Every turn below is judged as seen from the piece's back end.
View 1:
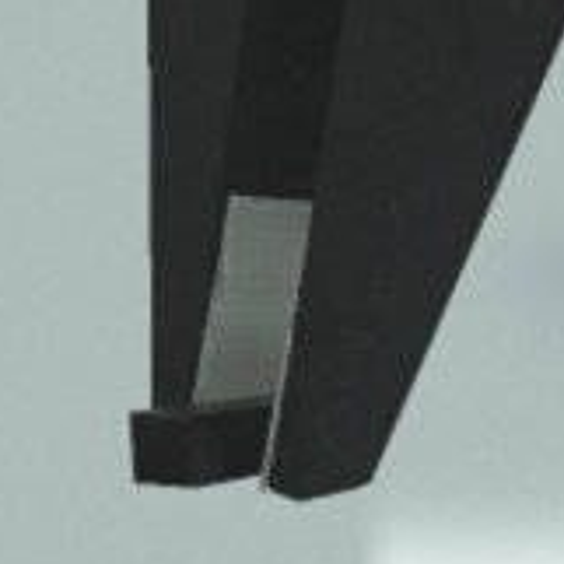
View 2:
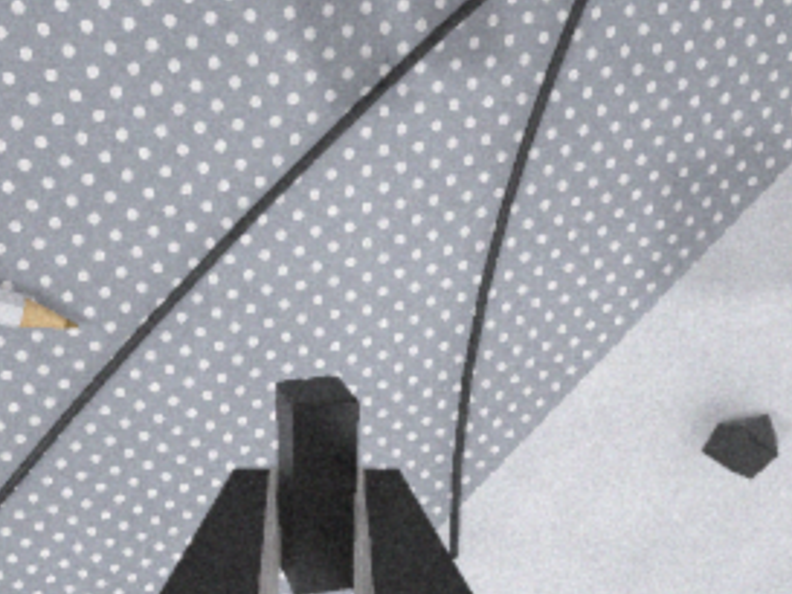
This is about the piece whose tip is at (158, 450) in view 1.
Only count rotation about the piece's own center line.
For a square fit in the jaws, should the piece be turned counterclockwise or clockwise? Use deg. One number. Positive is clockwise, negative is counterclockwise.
-16
